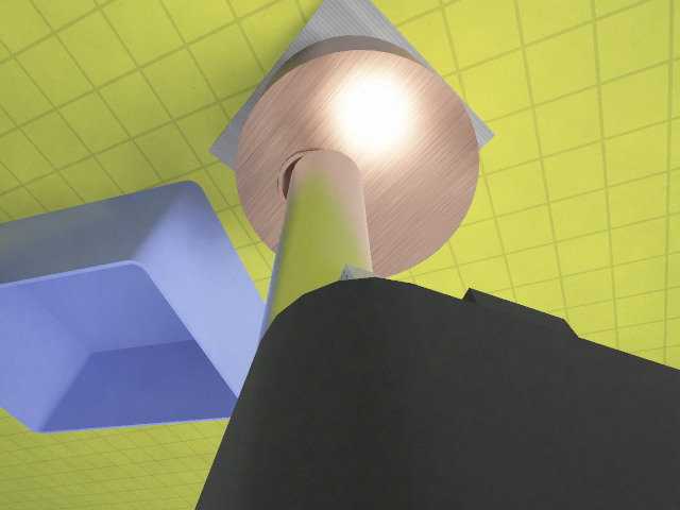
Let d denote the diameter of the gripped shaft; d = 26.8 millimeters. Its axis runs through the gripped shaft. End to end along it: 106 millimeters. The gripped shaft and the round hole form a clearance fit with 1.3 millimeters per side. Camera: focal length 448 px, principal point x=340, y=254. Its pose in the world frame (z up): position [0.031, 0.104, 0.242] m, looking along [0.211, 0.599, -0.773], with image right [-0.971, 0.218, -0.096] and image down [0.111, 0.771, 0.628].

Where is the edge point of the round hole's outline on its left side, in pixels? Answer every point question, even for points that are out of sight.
x=281, y=185

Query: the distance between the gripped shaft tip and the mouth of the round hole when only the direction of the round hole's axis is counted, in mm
24.1 mm

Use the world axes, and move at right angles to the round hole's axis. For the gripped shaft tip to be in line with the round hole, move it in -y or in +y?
+y

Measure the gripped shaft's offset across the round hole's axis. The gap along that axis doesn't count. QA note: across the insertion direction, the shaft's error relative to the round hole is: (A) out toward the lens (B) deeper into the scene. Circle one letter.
A

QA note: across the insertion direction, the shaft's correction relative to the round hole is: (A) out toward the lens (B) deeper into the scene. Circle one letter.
B

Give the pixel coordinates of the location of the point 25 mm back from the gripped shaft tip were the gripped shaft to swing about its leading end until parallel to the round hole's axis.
x=326, y=209

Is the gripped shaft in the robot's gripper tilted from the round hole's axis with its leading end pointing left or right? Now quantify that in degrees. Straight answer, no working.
right, 1°

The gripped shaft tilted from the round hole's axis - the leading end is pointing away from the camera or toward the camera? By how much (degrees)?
toward, 3°

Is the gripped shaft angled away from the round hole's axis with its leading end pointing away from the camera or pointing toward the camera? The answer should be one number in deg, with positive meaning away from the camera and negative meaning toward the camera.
-3

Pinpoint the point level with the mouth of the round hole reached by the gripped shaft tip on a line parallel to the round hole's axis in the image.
x=326, y=159

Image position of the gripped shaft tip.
x=326, y=181

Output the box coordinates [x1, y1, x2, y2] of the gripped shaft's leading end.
[296, 152, 356, 207]

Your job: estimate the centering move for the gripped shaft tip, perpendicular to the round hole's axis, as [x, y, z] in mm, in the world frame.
[7.5, 10.7, 2.3]

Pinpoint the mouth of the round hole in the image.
x=315, y=186
